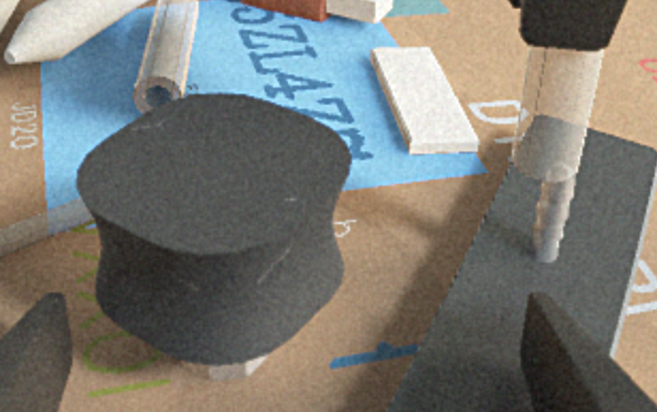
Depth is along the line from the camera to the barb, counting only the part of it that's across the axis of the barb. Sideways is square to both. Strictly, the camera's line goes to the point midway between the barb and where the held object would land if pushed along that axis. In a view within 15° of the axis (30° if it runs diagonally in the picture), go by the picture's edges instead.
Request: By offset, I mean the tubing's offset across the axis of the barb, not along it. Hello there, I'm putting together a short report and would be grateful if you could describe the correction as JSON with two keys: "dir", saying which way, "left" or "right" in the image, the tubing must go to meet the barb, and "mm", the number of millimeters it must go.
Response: {"dir": "right", "mm": 3.2}
